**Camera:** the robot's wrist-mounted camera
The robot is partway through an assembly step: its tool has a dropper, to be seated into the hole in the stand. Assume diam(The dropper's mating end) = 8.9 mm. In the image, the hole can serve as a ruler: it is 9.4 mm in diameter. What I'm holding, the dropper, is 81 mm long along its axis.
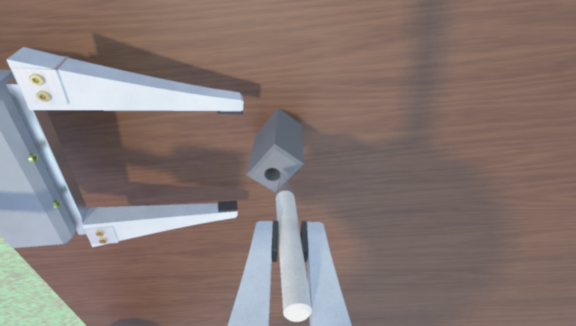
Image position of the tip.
[282, 173]

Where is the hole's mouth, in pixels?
[272, 174]

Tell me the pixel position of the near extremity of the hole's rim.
[272, 167]

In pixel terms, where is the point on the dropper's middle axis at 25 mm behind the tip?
[285, 201]

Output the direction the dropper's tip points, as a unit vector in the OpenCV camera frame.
[-0.08, -0.52, 0.85]

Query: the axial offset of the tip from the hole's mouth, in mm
4.2

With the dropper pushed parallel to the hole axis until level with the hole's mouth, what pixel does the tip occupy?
[282, 168]

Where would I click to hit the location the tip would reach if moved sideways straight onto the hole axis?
[272, 179]

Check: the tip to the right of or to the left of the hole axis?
Right

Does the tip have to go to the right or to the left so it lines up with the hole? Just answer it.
Left

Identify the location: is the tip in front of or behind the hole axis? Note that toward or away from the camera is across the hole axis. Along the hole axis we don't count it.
In front

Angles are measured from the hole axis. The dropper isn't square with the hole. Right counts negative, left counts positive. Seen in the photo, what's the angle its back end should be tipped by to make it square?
4.9°

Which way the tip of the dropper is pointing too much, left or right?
It points too much to the left.

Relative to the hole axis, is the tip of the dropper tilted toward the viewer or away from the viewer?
Away

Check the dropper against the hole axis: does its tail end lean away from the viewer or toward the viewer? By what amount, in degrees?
3.3° toward
